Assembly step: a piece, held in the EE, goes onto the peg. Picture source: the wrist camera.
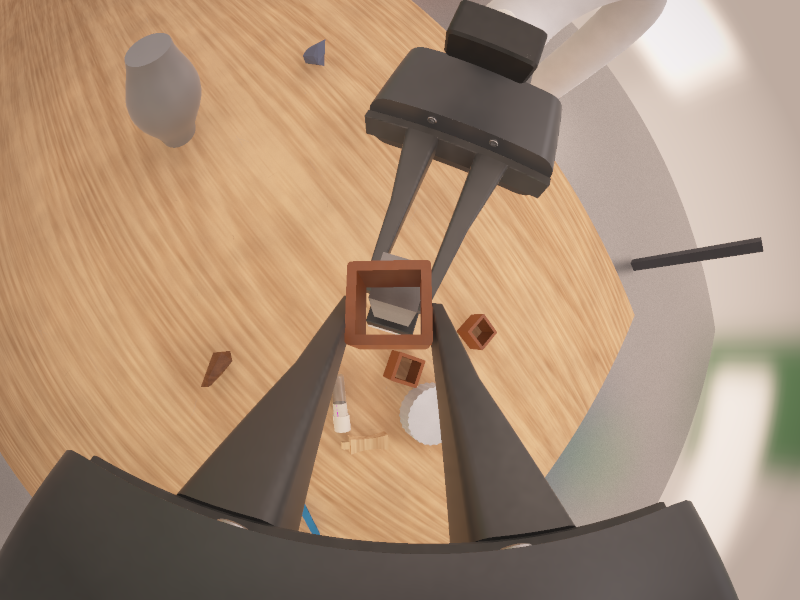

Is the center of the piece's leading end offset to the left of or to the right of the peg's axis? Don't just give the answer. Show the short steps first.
Leading end at x=393, y=313, peg at x=399, y=281
Gap along the axis ≈ 3.0 mm
Pushed straight on, it lands at x=393, y=314
Its miss has a component of 6.7 px to the left
Scale that way ≈ 2.56 px/mm
Offset = 6.7 / 2.56 = 2.6 mm
=> left
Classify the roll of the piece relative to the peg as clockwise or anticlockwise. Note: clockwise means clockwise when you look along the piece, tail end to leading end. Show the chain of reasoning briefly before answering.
Across its leading end, its midline runs from x=357, y=313 to x=429, y=313
Matched to the peg, that would run from x=359, y=303 to x=427, y=323
So it's rolled about 17° anticlockwise
=> anticlockwise
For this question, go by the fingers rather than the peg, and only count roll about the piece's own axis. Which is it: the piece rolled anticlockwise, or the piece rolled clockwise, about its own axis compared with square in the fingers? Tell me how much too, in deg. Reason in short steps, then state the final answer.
Across its leading end, its midline runs from x=357, y=313 to x=429, y=313
Square in the fingers, that would run from x=357, y=311 to x=428, y=316
So it's rolled about 5° anticlockwise
=> anticlockwise, 5°
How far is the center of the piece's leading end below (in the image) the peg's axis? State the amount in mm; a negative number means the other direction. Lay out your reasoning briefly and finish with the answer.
Leading end at x=393, y=313, peg at x=399, y=281
Gap along the axis ≈ 3.0 mm
Pushed straight on, it lands at x=393, y=314
Its miss has a component of 33.4 px toward the bottom of the picture
Scale that way ≈ 2.51 px/mm
Offset = 33.4 / 2.51 = 13.3 mm
=> 13.3
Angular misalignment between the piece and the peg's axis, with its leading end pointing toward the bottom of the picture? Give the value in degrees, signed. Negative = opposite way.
2
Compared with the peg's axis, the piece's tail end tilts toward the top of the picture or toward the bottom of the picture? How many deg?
up, 2°
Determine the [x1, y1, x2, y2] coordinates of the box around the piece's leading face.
[357, 278, 429, 349]
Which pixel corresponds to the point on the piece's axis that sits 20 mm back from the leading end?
x=388, y=302
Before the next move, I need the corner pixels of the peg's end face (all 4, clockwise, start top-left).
x=383, y=251, x=430, y=265, x=416, y=312, x=368, y=297
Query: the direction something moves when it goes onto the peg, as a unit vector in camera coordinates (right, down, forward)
[-0.04, 0.19, 0.98]
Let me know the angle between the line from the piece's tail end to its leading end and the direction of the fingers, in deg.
37°
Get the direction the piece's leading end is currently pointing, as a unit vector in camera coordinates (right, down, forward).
[0.05, 0.22, 0.98]
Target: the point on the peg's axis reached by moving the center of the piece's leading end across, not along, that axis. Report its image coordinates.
x=400, y=279
